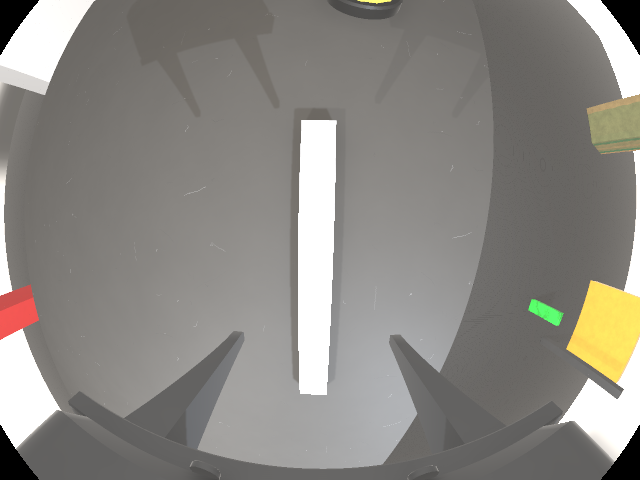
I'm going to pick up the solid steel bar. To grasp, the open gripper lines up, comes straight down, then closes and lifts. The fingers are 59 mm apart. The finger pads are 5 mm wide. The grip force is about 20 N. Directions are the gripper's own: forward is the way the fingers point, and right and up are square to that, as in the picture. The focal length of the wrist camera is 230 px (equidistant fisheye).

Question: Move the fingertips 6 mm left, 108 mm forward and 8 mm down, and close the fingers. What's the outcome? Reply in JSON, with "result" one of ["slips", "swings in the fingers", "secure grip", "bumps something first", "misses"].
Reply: {"result": "secure grip"}

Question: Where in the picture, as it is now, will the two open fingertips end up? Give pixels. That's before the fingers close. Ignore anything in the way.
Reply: (276, 276) and (345, 278)

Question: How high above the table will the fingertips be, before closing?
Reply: 10 mm

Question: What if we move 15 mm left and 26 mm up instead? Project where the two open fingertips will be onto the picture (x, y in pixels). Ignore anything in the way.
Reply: (204, 271) and (359, 277)

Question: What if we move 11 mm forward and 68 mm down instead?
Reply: (265, 417) and (365, 419)

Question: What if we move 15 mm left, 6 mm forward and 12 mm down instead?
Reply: (220, 346) and (349, 355)

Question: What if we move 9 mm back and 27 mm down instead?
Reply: (246, 395) and (384, 398)

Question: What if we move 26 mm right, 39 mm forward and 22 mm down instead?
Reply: (310, 335) and (406, 333)

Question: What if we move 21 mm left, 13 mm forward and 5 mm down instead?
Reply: (212, 325) and (336, 334)

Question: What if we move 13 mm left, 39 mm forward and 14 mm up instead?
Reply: (241, 275) and (349, 278)

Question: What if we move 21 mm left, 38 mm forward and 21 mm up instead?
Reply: (226, 263) and (335, 267)
